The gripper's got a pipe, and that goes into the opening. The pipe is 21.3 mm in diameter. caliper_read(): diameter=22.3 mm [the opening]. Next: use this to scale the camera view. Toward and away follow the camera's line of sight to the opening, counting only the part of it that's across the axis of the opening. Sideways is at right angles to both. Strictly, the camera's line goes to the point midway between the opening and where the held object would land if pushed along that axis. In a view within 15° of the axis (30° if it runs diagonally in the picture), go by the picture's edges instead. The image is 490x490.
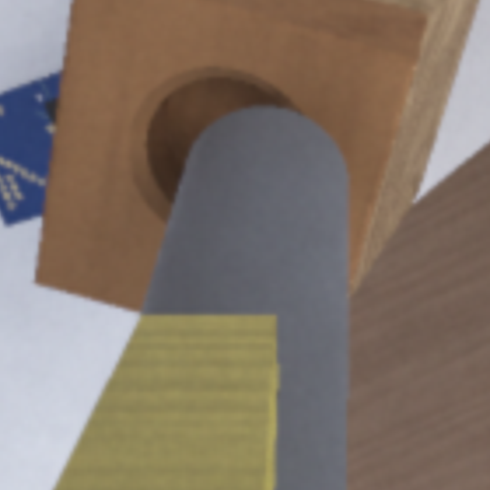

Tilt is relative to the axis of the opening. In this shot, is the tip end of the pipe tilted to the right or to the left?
It's tilted to the left.
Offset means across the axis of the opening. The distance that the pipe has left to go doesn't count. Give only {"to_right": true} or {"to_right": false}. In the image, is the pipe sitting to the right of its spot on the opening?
{"to_right": true}
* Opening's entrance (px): (222, 161)
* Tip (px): (266, 184)
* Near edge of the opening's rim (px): (256, 92)
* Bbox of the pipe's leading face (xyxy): [184, 107, 347, 255]
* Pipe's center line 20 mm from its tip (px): (255, 255)
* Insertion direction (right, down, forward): [0.12, -0.49, 0.87]
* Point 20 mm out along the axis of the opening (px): (187, 225)
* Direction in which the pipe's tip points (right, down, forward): [0.00, -0.50, 0.87]
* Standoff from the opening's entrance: 5.6 mm
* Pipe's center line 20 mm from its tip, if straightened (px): (235, 253)
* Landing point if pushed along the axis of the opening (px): (274, 167)
